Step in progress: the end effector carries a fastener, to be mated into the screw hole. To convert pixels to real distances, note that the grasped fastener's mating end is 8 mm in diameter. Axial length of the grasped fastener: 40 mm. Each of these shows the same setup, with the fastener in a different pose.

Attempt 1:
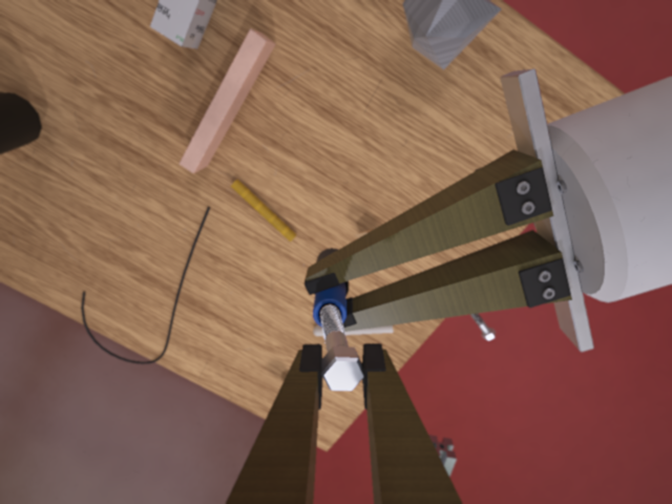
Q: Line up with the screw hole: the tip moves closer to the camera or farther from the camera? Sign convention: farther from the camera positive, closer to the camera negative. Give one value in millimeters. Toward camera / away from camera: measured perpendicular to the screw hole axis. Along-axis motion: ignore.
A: 1.6

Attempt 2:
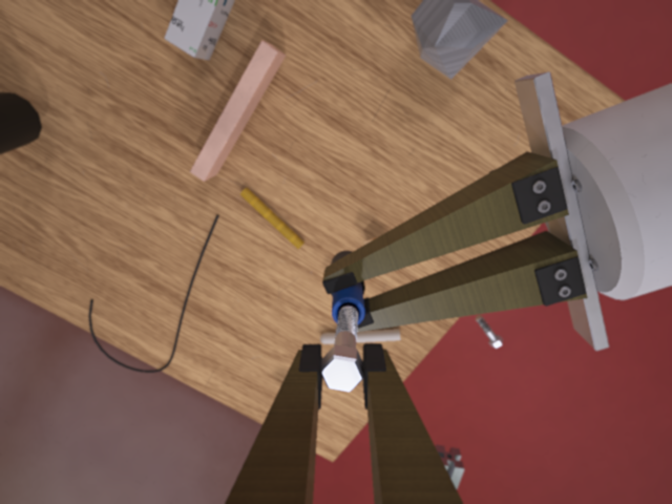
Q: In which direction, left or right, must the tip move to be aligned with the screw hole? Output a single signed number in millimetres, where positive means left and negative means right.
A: 0.1
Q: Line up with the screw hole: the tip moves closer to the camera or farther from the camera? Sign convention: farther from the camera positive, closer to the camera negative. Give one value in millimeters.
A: 1.4

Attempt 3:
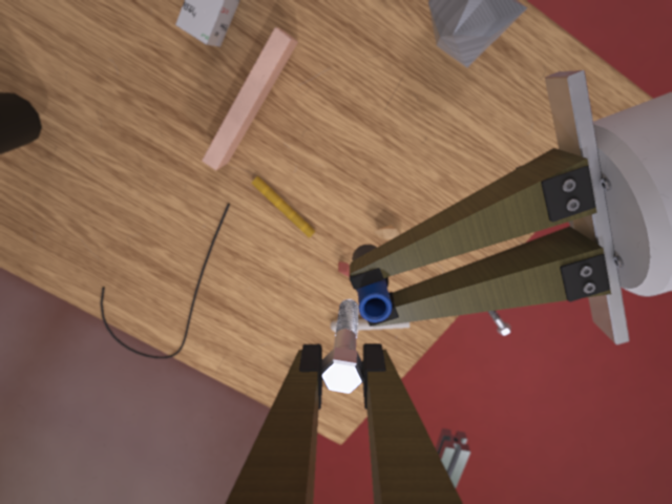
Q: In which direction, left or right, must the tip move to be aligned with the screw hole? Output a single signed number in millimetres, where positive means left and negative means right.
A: -10.6
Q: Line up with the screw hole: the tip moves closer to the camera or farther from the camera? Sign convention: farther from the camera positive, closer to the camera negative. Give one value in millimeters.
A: 6.1

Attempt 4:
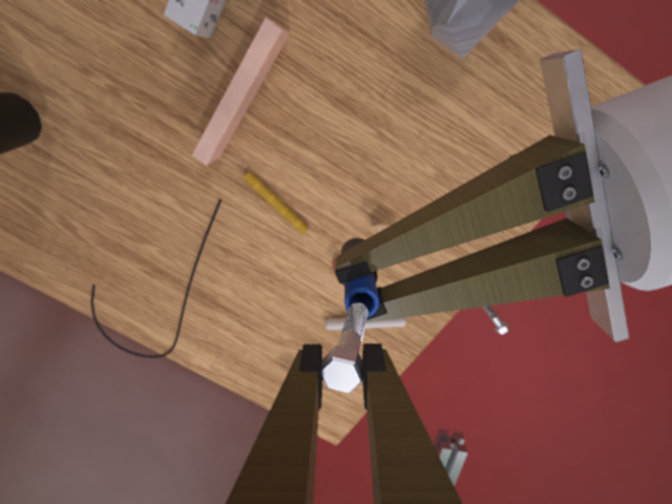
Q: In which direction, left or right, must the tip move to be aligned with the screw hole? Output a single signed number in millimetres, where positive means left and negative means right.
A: -1.6
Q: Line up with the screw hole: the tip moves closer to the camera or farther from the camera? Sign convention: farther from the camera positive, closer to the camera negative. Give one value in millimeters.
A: -2.8

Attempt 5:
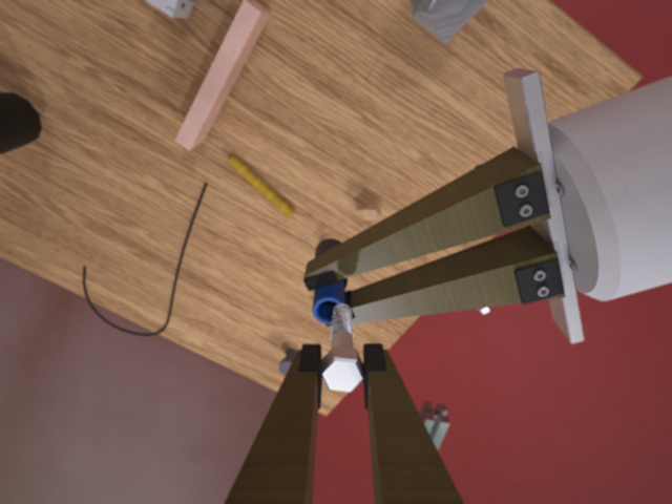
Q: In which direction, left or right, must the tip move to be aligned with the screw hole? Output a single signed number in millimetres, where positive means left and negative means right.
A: 5.4
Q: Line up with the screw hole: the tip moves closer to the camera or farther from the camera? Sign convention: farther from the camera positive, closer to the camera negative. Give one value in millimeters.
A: 3.5

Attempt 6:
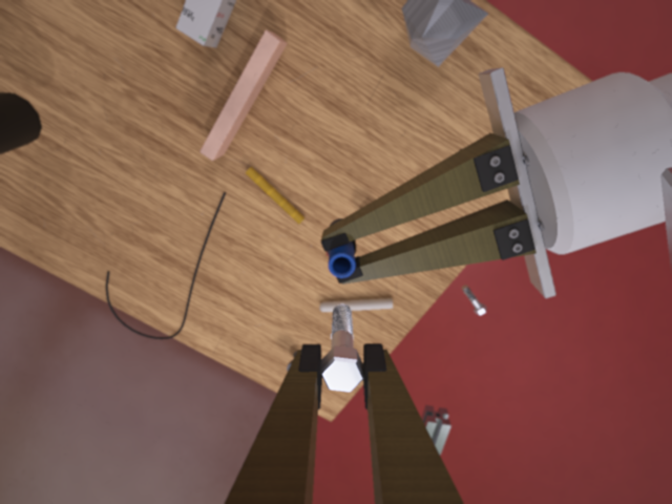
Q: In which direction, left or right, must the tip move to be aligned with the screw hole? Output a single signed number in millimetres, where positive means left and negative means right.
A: 0.0
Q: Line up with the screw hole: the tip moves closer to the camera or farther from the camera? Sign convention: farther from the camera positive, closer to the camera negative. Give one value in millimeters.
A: 0.0

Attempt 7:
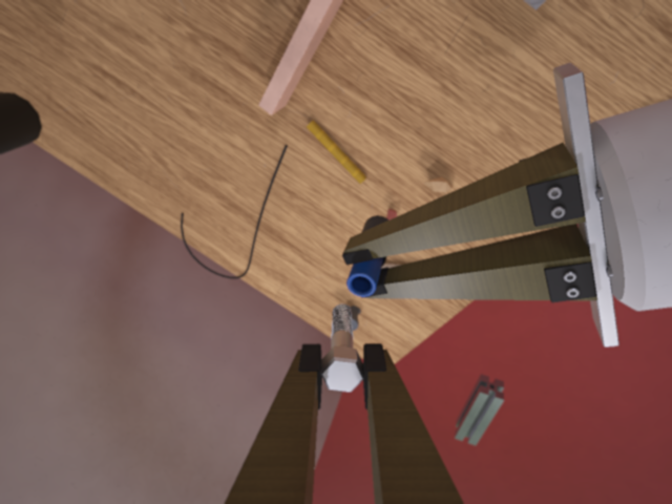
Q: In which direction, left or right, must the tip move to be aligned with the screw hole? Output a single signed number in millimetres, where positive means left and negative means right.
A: -4.3
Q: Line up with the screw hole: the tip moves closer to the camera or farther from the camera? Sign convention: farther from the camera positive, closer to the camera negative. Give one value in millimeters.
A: 5.2

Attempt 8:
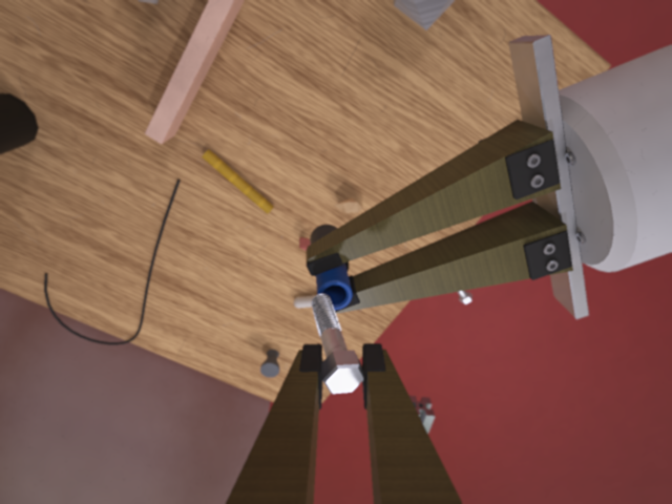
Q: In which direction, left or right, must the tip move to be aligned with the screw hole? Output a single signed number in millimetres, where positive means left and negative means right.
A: -5.8
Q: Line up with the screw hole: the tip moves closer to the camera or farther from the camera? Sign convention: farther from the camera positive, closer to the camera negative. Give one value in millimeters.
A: -0.9
